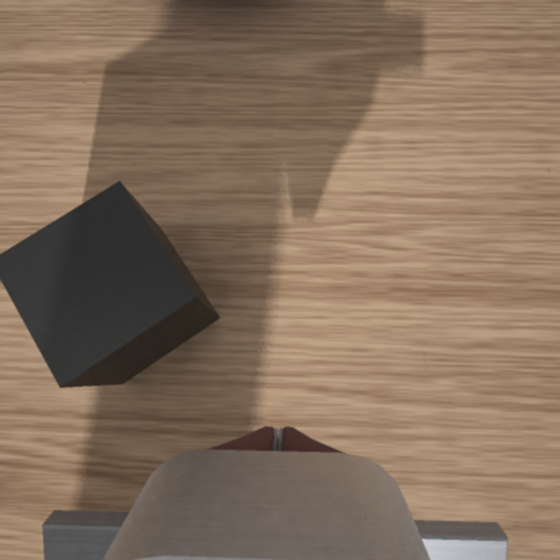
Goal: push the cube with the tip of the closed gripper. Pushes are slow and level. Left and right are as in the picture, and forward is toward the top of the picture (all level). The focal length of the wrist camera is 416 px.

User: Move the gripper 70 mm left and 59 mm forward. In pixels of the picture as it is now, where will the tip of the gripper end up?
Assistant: [96, 284]

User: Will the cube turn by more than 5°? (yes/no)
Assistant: no
